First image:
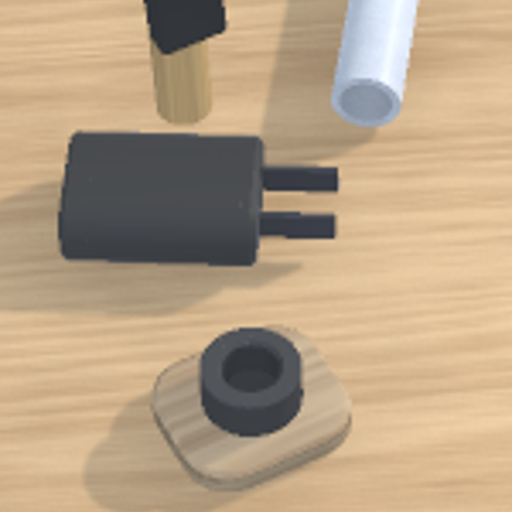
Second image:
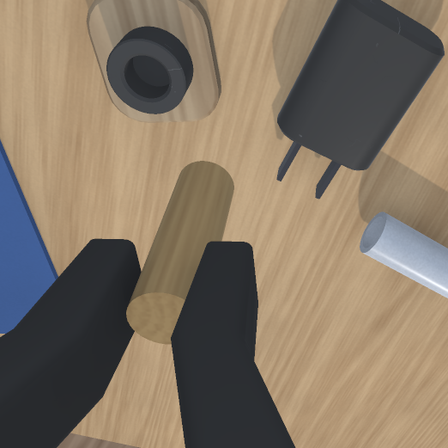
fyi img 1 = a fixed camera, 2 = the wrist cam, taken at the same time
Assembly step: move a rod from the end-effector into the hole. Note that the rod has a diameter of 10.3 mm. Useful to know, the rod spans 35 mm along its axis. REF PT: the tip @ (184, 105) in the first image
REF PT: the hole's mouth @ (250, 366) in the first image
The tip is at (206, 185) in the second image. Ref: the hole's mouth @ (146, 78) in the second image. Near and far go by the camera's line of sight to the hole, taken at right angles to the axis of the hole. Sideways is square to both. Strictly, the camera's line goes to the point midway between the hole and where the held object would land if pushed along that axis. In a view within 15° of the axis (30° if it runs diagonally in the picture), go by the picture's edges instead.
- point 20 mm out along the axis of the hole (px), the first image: (247, 298)
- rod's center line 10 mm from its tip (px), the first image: (180, 66)
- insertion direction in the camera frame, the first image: [0.05, 0.68, 0.73]
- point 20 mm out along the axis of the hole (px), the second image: (121, 114)
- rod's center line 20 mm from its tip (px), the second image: (185, 252)
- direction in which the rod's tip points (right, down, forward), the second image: [-0.01, -0.64, 0.77]
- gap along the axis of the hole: 48.5 mm
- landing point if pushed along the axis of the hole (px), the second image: (245, 79)
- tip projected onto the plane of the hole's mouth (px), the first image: (196, 276)
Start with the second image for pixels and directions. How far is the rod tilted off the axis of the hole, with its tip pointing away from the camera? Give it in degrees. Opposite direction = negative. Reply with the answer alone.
1
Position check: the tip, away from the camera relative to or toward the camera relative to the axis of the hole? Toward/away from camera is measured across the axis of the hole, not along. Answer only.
toward
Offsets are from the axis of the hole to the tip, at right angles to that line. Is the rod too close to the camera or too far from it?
Too close
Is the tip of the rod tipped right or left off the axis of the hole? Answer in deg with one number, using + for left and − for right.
1
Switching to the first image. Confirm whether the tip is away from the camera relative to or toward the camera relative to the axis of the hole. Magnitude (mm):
23.2 mm away
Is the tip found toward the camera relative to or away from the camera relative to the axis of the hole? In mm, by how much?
23.2 mm away
